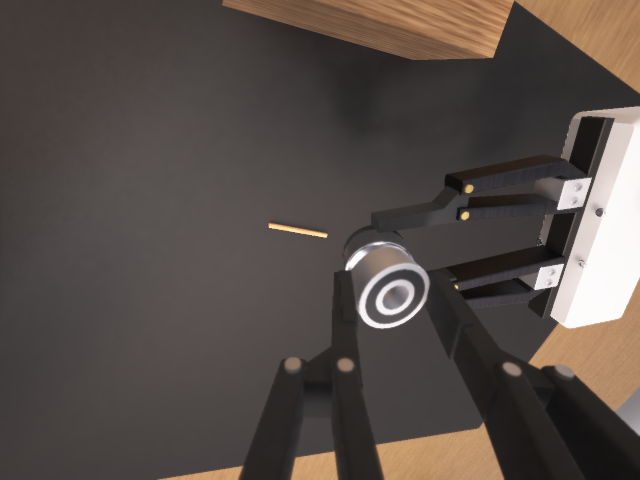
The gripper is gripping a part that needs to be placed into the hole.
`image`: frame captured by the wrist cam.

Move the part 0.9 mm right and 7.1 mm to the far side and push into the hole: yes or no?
No. Tilt the part's rear end 17 degrees left and 7 degrees to the near side, pivoting on its leading end. Then make that move, and slide it straight in.
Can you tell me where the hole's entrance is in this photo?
(380, 273)
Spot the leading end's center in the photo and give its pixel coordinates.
(379, 278)
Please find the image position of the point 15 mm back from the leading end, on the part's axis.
(395, 297)
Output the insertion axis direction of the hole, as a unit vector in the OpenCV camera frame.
[0.01, -0.44, 0.90]
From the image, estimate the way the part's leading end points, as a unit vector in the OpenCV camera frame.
[-0.30, -0.44, 0.85]
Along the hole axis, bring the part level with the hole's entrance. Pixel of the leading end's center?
(375, 263)
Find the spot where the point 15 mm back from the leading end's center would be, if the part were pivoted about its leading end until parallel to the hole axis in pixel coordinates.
(385, 297)
